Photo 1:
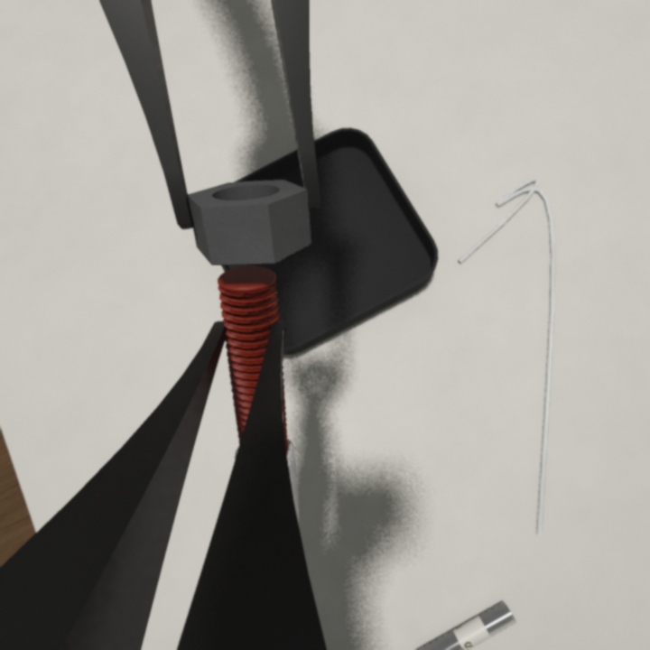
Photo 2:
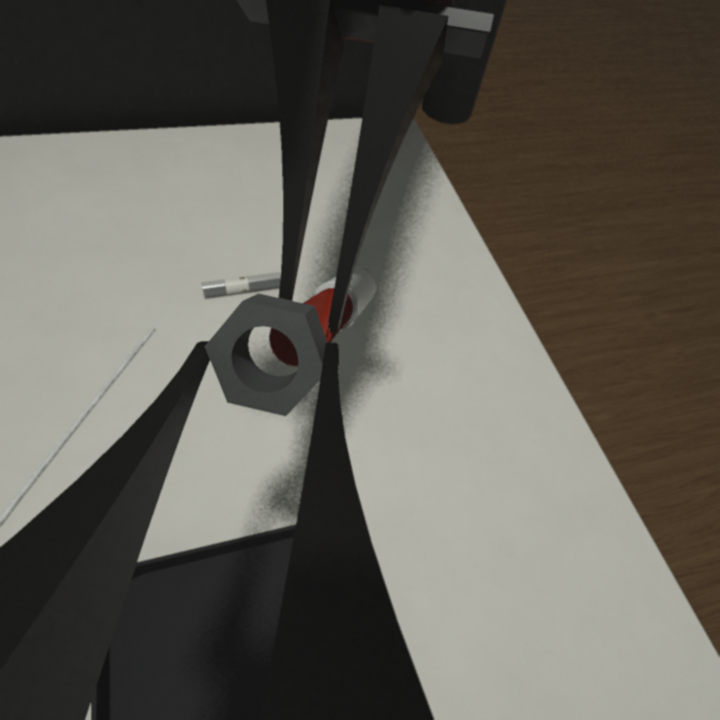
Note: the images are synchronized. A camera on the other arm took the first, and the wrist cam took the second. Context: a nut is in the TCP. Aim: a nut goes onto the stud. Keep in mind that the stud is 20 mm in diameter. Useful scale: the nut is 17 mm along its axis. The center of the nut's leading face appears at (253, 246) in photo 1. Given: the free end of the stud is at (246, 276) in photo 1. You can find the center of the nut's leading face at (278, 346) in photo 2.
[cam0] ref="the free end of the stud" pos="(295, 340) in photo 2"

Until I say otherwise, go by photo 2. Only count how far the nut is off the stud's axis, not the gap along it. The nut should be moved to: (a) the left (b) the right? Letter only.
b
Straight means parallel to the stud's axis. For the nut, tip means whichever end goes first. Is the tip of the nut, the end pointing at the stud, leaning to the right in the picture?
No
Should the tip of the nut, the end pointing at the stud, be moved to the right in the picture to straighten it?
Yes
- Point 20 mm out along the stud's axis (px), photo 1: (240, 215)
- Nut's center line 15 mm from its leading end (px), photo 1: (247, 198)
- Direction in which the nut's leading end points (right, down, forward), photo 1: [0.05, 0.87, 0.48]
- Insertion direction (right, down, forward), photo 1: [0.01, 0.88, 0.48]
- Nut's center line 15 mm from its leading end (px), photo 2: (266, 358)
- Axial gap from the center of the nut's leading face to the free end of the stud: 10.1 mm
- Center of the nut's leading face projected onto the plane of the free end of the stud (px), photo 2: (286, 340)
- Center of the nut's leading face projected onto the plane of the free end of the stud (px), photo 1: (256, 275)
